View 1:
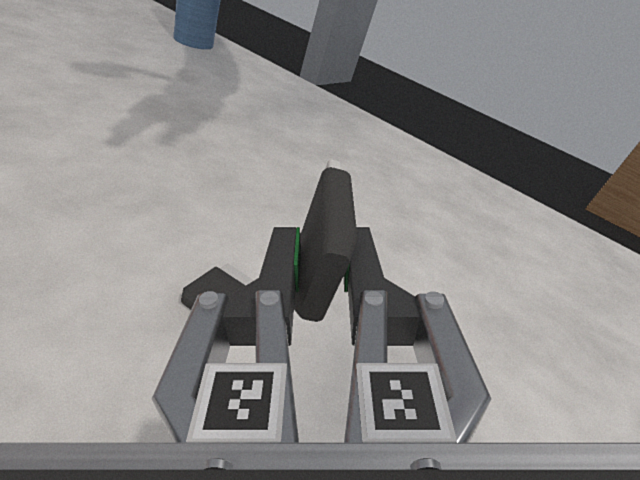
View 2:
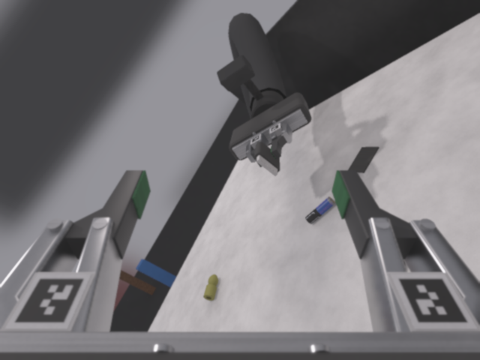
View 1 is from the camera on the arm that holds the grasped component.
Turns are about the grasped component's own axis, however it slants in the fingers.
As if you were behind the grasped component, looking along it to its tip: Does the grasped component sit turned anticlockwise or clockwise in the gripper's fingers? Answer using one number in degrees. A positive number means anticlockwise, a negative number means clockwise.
-16.8

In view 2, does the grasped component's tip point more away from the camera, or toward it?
toward

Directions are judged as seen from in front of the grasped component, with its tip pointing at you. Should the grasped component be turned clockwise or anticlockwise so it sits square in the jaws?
clockwise

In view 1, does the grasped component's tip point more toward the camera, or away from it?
away
